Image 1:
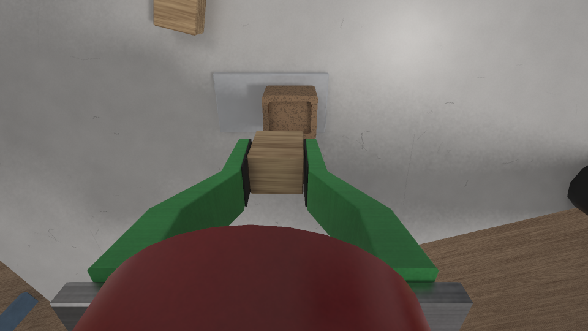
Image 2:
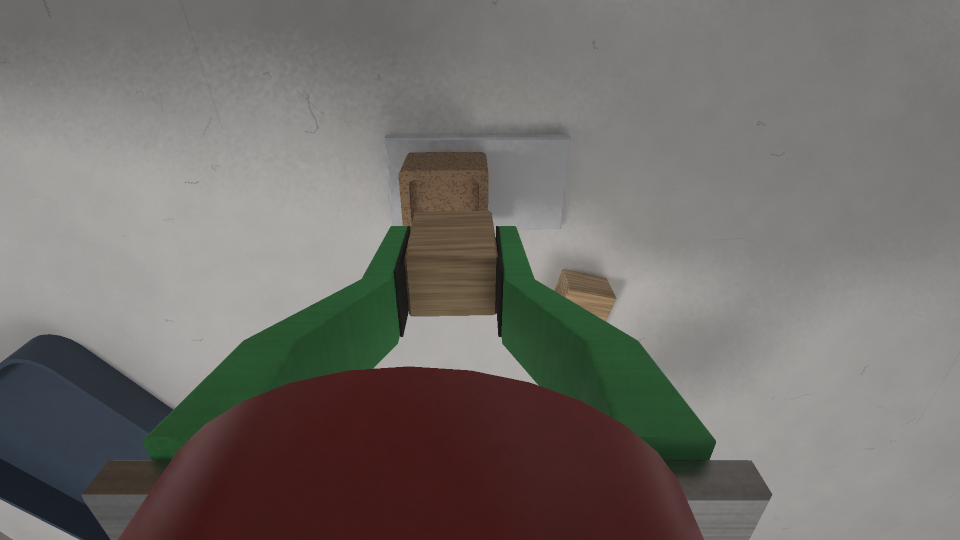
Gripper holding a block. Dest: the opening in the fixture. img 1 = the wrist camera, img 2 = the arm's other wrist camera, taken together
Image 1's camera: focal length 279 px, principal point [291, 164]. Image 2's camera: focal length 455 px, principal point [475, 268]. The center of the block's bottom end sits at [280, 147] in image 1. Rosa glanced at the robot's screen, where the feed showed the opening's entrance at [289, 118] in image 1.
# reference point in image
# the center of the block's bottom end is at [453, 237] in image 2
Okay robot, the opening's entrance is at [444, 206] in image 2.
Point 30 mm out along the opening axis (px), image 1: [289, 138]
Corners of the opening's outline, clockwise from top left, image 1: [267, 101], [311, 101], [310, 134], [269, 134]
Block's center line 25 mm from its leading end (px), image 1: [276, 171]
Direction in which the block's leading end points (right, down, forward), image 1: [0.03, -0.48, 0.88]
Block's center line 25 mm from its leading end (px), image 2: [452, 280]
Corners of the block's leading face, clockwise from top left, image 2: [416, 212], [489, 211], [488, 261], [419, 262]
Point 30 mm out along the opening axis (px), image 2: [440, 241]
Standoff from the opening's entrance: 34 mm
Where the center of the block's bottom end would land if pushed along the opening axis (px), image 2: [456, 198]
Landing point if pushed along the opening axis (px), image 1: [282, 123]

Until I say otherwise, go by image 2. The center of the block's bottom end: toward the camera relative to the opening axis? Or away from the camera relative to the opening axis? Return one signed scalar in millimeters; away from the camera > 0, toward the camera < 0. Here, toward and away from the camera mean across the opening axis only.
-4

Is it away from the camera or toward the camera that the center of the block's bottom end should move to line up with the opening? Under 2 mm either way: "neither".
Away

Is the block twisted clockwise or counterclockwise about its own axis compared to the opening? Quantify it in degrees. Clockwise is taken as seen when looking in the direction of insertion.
0°

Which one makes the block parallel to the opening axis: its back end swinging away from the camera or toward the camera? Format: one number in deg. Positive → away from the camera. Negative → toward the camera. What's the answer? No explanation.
0

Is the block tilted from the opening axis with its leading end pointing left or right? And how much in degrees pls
Left, 1°

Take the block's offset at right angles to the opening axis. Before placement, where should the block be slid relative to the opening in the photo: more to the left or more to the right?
It should be slid more to the left.

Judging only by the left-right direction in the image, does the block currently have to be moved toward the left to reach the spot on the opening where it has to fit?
Yes
